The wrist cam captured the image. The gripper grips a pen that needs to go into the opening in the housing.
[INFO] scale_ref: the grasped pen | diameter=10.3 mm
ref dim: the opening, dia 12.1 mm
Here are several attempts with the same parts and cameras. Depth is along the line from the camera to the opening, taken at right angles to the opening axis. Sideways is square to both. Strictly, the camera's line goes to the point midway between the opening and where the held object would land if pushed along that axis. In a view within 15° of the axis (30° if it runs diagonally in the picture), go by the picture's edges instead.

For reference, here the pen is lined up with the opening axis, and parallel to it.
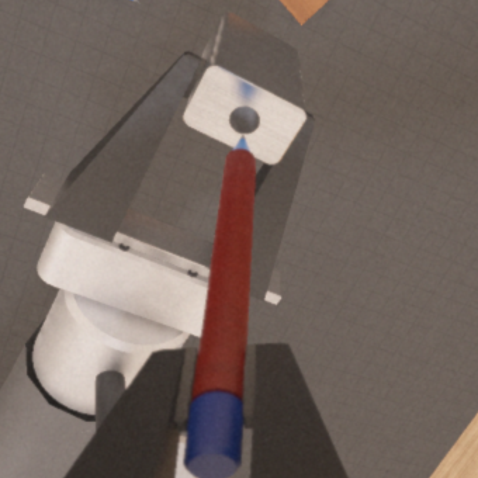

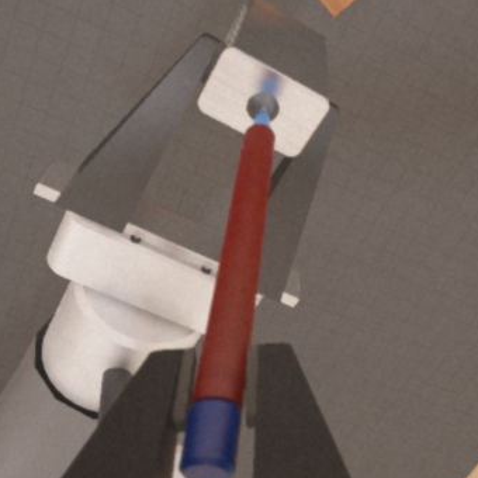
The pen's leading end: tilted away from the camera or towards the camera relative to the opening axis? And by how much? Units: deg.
Towards, 6.7°

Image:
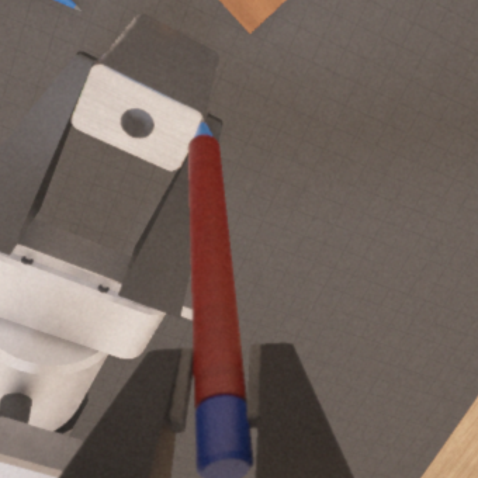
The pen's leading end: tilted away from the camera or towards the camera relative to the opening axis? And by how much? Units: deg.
Towards, 2.3°
